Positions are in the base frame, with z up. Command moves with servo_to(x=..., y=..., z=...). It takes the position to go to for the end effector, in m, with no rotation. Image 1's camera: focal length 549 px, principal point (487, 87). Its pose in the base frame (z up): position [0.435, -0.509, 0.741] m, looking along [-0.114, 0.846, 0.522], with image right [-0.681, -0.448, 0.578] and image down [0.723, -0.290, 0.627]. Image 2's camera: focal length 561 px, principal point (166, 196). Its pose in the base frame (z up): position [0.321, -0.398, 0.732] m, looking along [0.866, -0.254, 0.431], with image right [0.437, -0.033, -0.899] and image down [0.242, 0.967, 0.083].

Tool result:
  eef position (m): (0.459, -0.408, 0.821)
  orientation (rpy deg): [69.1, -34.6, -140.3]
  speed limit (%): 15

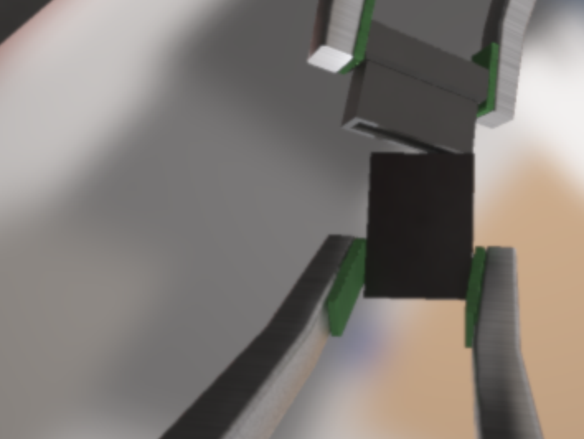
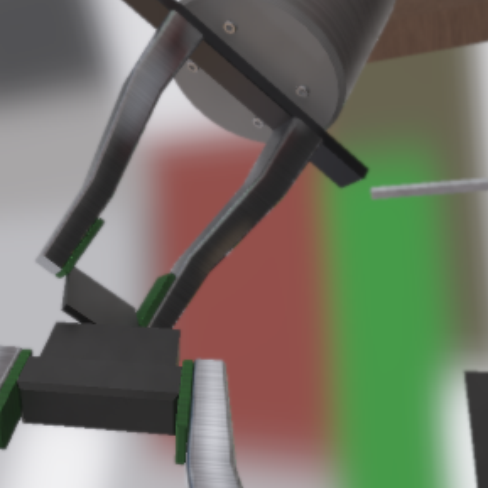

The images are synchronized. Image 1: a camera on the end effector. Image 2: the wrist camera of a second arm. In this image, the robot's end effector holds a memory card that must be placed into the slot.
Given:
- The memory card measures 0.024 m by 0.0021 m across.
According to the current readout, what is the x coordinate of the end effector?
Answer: 0.459
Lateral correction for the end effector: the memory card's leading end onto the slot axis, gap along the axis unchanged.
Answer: servo_to(x=0.460, y=-0.408, z=0.818)
